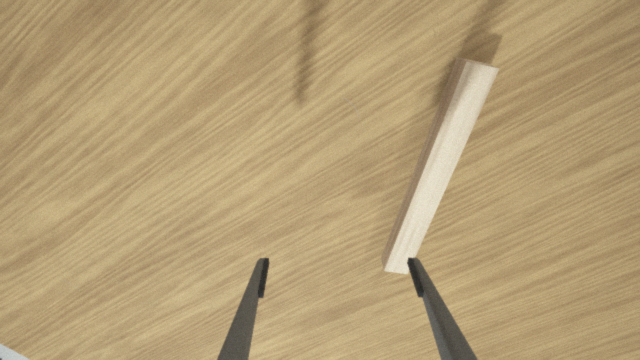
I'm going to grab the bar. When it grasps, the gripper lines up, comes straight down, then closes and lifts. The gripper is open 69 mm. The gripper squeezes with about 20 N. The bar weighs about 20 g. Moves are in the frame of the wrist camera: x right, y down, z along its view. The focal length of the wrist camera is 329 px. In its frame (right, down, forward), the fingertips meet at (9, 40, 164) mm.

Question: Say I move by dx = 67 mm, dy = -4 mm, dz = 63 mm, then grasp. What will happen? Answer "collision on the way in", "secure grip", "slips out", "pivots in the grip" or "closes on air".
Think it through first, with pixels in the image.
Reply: Open fingertips: (380, 232) and (480, 232)
Their height above the table: 4 mm
Way in: clear.
The fingers overlap it by 9 mm from their tips.
Width at the pads: 17 mm
Once gripped, the pads press on it head-on.
Weight: about 20 g
Center of mass: (428, 181), 43 mm horizontally from the middle of where it's gripped
The pads can hold that.
Answer: secure grip
